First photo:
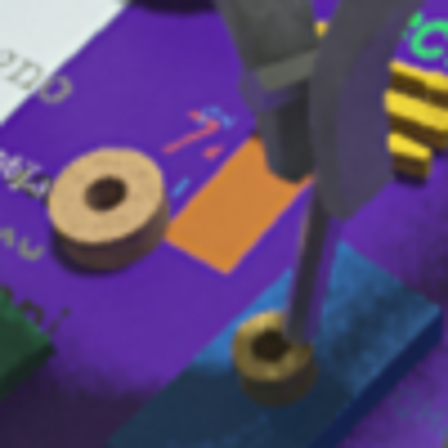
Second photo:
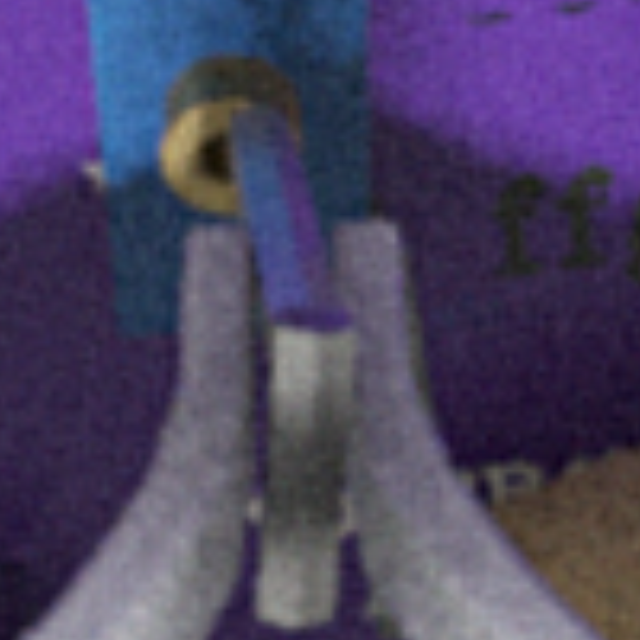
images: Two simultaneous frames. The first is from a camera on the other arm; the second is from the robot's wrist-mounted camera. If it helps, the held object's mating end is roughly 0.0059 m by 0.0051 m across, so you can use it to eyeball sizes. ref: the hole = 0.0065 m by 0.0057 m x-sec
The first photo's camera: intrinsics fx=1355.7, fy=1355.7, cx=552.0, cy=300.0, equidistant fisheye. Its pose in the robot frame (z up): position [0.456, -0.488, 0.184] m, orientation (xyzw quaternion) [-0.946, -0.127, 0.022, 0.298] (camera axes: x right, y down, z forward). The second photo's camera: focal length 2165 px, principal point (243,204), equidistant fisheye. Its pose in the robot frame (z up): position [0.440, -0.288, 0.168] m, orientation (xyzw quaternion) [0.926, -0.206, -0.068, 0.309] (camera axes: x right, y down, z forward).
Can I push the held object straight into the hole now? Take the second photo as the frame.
No. Tilt the held object's back end 3° left and 18° away from the camera, pivoting on its leading end. Roll it 6° counterclockwise, as seen from its back end. Shift the held object 2.3 mm left and 3.8 mm away from the camera. Then slide it straight in.
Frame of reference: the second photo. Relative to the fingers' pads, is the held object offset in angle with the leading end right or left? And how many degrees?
Left, 4°
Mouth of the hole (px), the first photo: (270,344)
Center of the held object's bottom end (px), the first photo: (297,333)
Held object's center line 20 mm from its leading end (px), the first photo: (319,237)
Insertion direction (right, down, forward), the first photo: [-0.03, 0.57, 0.82]
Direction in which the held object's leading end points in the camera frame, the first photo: [-0.28, 0.70, 0.66]
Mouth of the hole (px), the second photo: (231,161)
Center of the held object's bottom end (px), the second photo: (257,132)
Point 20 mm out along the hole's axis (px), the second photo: (230,303)
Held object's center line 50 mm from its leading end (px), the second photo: (308,346)
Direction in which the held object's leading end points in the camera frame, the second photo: [-0.06, -0.32, 0.95]
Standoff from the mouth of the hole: 1.0 mm
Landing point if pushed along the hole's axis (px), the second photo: (257,126)
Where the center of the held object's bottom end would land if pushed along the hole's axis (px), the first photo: (298,336)
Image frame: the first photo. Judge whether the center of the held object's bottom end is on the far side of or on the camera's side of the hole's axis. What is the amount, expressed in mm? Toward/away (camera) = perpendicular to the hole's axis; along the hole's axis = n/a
Far side, 0.1 mm
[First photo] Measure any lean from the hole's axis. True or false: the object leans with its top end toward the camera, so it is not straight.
False
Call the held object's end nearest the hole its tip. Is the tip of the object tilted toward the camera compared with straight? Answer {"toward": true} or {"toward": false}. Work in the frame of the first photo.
{"toward": true}
